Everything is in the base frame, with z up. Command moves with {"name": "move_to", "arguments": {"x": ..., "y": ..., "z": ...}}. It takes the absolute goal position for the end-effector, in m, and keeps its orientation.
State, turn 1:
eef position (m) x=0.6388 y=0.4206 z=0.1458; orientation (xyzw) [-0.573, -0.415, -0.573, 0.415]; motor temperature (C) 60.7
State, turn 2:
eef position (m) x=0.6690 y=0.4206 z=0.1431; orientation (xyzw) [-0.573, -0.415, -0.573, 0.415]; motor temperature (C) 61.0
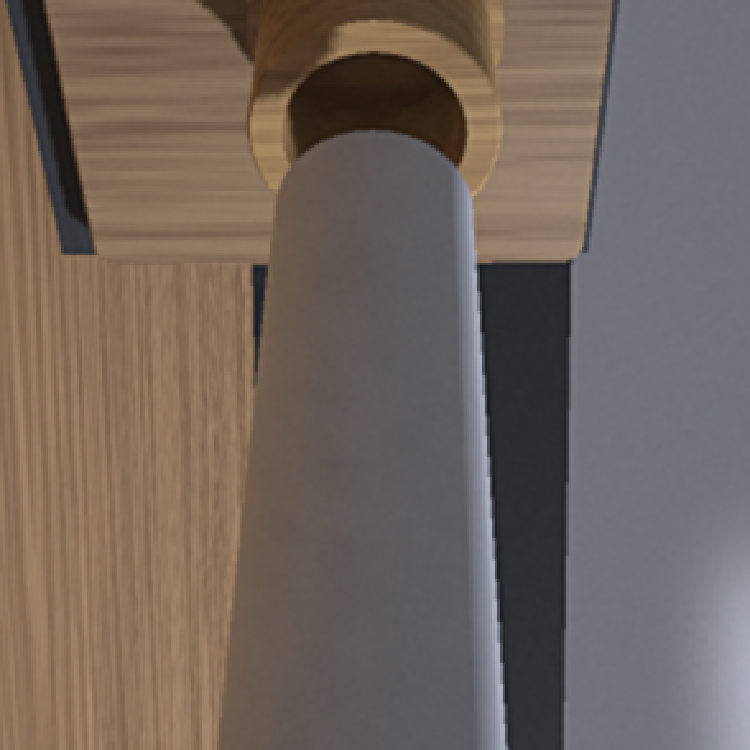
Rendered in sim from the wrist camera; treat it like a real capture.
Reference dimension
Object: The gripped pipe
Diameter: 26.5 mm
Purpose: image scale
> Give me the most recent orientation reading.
[-0.573, -0.415, -0.573, 0.415]
